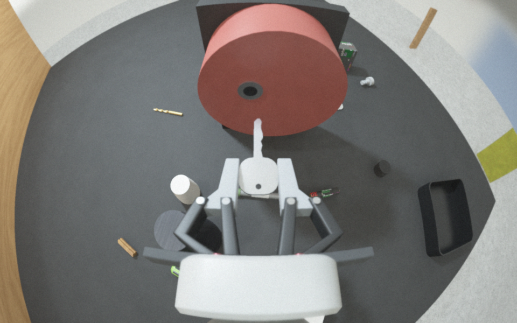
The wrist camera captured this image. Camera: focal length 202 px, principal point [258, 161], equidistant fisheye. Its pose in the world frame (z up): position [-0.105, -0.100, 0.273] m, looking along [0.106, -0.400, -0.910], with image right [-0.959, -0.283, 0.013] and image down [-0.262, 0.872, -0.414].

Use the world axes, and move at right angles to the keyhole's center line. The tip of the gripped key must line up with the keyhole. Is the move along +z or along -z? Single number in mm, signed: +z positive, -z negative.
-1.4

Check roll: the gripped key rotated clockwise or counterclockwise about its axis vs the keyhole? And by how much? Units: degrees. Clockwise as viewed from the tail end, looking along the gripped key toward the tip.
Hard to tell from this view: probably between 8 deg clockwise and 37 deg counterclockwise. A closer look or another angle would help.

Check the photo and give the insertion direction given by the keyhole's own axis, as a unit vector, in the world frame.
[0.28, -0.96, 0.00]

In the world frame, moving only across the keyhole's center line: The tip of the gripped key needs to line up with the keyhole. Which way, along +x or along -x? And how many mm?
6.9 mm +x

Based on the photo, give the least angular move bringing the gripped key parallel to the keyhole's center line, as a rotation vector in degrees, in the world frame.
[0, 0, 0]

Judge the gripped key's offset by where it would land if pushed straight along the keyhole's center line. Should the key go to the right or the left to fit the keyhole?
It should go to the left.

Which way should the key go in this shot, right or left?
It should go left.

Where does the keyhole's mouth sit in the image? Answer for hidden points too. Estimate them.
[250, 91]

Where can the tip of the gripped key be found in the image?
[258, 119]

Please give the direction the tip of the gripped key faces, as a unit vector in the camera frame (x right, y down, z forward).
[0.00, -0.91, 0.41]

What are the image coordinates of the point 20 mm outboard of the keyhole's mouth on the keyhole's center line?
[249, 108]

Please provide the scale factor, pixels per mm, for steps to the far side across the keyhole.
0.8
